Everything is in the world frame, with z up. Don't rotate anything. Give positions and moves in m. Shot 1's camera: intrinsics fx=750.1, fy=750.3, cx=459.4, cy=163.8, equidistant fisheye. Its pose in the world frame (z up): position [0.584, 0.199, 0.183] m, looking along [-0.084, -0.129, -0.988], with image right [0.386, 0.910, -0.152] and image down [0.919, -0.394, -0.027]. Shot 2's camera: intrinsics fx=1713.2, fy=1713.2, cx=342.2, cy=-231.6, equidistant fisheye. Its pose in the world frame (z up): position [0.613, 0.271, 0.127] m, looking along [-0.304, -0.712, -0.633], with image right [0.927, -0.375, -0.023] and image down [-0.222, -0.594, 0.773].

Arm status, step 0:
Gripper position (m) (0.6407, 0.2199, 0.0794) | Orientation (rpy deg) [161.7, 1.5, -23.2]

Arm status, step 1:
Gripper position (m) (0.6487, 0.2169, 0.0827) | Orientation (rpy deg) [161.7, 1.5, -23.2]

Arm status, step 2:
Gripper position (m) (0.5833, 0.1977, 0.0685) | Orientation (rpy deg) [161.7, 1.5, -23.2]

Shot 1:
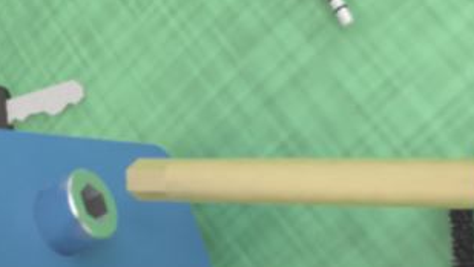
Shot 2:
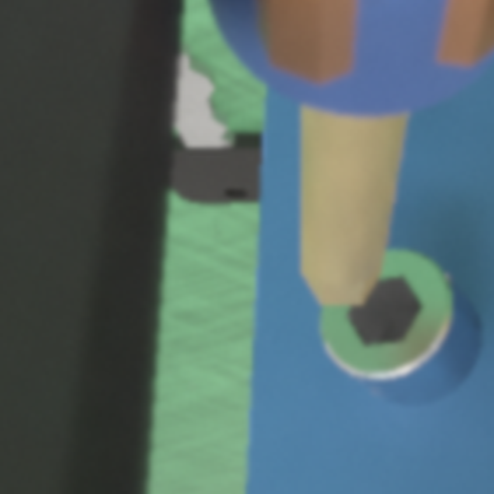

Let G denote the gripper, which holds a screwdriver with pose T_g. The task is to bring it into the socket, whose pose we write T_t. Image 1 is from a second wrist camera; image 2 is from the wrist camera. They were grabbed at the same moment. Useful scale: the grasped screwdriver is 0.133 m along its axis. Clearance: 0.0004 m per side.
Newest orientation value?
[161.7, 1.5, -23.2]
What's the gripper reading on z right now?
0.0685 m
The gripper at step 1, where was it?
(0.6487, 0.2169, 0.0827)
